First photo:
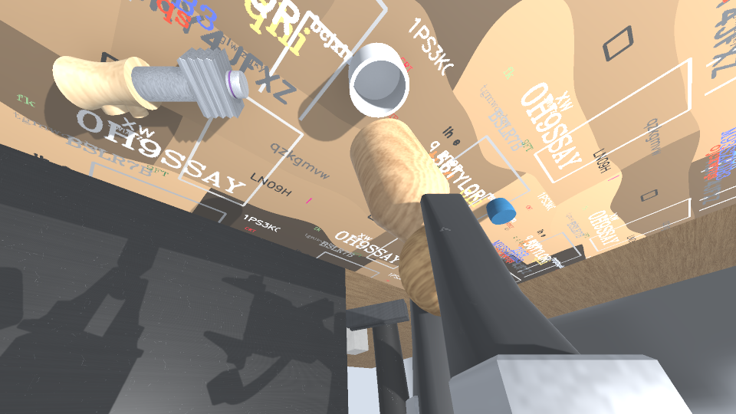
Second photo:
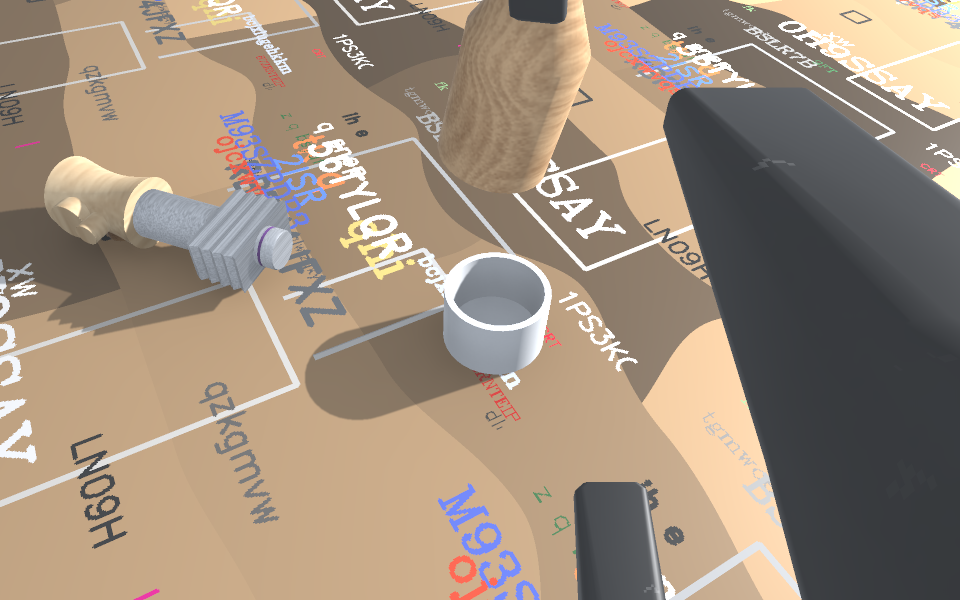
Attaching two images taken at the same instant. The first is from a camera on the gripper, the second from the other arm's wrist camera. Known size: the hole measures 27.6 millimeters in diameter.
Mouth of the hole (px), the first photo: (379,89)
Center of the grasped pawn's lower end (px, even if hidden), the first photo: (381,148)
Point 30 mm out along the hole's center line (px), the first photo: (387,118)
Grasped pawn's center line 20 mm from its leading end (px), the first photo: (398,180)
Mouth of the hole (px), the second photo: (498,289)
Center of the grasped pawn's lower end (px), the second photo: (491,156)
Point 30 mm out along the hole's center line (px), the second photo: (506,211)
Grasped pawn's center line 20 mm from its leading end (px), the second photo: (514,85)
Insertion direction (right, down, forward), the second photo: [-0.06, 0.67, 0.74]
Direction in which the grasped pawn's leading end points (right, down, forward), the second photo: [-0.23, 0.62, 0.75]
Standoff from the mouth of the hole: 48.3 mm
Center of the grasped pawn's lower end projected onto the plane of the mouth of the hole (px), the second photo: (480,293)
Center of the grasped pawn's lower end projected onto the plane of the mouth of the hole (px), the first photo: (371,95)
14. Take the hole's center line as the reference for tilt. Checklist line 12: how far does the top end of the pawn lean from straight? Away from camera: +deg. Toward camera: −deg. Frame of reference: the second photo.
-1.7°
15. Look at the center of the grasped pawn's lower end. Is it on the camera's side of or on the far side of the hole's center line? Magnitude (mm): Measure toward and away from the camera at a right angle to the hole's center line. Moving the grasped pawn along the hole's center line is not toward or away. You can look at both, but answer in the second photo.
Camera's side, 2.2 mm
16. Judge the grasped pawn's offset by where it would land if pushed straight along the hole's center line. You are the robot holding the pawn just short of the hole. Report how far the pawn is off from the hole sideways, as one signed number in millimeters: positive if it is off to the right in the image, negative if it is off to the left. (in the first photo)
-5.1 mm
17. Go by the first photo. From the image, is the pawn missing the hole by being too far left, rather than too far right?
Yes
